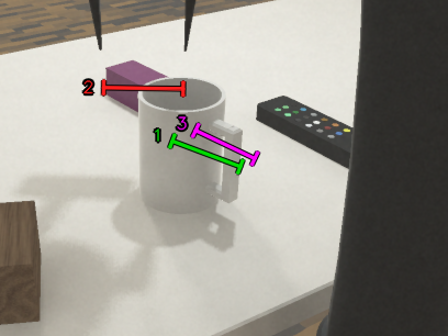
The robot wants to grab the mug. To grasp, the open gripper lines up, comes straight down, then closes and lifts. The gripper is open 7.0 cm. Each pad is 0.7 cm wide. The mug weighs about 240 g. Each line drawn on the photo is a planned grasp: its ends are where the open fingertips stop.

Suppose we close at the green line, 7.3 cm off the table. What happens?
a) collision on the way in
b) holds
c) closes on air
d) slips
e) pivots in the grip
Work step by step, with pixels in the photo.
Open fingertips: (172, 141) and (240, 166)
Way in: a finger hits the mug at (169, 111).
Answer: a
